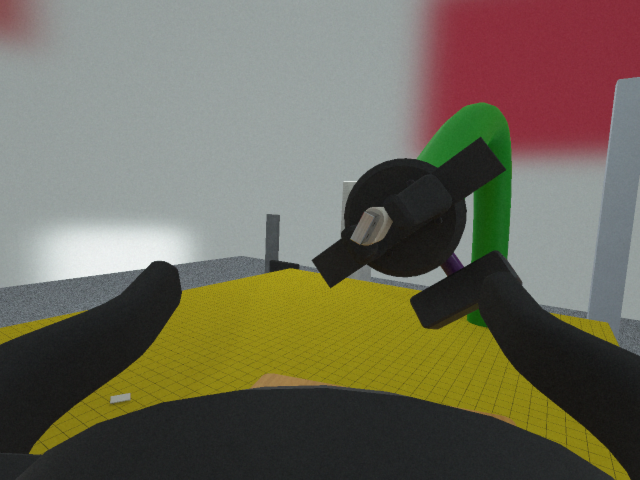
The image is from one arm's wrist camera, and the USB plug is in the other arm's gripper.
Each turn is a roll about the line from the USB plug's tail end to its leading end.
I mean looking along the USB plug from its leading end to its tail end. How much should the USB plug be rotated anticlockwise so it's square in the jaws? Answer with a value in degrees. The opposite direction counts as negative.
-27

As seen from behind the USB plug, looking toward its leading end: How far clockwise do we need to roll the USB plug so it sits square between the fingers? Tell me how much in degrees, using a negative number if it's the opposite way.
-27

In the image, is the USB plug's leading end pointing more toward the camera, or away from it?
toward

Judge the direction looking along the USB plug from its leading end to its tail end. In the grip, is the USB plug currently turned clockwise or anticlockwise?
anticlockwise
